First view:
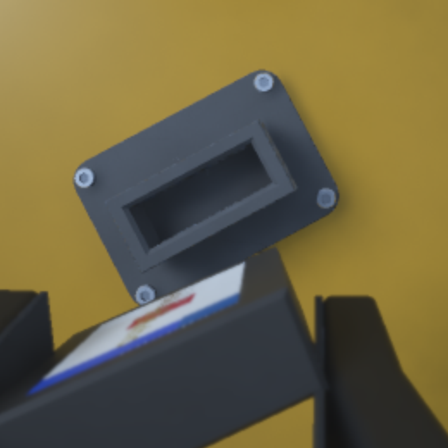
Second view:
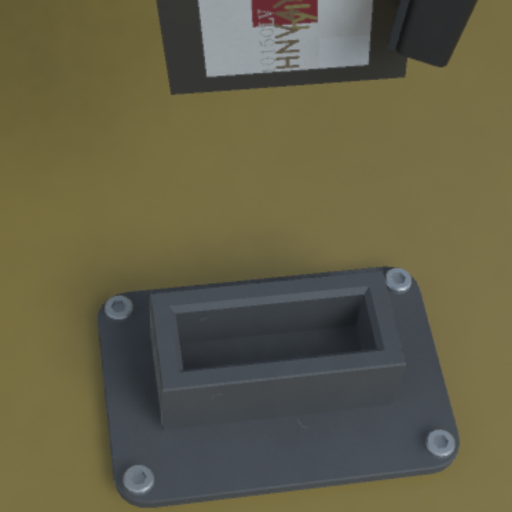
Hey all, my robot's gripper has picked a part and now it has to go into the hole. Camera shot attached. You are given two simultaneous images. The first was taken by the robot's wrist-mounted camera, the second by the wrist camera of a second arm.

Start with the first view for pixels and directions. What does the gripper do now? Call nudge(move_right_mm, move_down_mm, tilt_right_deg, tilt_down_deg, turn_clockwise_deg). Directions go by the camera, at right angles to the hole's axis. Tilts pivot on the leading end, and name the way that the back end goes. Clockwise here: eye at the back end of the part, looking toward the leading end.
nudge(-9.8, -19.9, -5, 3, -6)

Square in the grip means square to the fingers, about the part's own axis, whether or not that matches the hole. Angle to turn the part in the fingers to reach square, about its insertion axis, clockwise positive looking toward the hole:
+23.5°

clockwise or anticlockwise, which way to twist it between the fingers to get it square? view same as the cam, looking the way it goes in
clockwise
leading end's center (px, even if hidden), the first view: (191, 320)
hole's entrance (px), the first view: (200, 196)
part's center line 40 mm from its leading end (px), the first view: (154, 397)
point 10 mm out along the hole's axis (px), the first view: (193, 199)
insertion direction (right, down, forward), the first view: [0.00, 0.04, 1.00]
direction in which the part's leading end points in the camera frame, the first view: [-0.09, 0.09, 0.99]
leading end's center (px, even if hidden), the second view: (285, 60)
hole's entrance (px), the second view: (276, 328)
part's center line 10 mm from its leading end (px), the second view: (284, 21)
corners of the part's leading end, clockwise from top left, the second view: (174, 44), (391, 28), (399, 77), (176, 94)
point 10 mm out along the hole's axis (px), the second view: (279, 304)
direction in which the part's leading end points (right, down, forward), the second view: [0.05, 0.47, 0.88]
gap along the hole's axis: 60.2 mm
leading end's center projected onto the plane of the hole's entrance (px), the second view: (264, 246)
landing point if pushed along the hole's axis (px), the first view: (231, 260)

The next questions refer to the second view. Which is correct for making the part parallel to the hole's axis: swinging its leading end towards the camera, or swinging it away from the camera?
towards

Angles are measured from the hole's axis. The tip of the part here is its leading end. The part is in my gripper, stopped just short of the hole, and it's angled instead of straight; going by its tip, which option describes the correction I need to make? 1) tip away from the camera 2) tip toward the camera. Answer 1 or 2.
2
